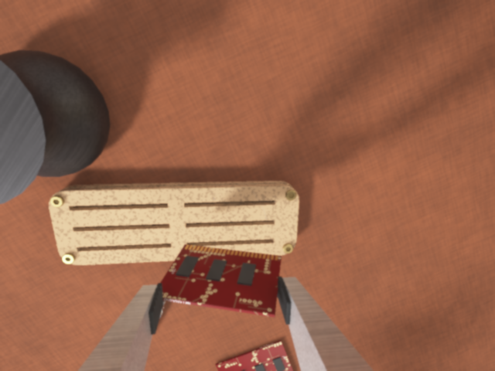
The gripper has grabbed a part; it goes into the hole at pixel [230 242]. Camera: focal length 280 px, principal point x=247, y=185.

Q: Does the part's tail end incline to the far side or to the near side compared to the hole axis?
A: far side

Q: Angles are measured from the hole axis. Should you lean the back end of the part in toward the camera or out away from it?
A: toward

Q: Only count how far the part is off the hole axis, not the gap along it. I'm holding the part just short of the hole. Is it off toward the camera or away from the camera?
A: It's off toward the camera.

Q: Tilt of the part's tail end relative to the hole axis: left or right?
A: left

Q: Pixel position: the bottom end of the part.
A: x=231, y=250

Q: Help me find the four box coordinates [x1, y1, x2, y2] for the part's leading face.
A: [185, 244, 280, 257]

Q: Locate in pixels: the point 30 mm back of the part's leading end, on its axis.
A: x=215, y=295

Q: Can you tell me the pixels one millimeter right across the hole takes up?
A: 1.7

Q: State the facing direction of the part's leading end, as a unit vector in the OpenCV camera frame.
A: [0.18, -0.41, 0.90]

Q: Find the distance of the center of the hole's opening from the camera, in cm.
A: 16.8 cm

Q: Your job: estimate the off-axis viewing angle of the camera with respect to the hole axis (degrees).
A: 29 degrees

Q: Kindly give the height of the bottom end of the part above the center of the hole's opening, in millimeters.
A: 21.4 mm

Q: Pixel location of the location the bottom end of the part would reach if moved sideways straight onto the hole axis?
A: x=232, y=263

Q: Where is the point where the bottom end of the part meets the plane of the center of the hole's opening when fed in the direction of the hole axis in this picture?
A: x=230, y=231

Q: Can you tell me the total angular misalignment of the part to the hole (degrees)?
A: 18 degrees
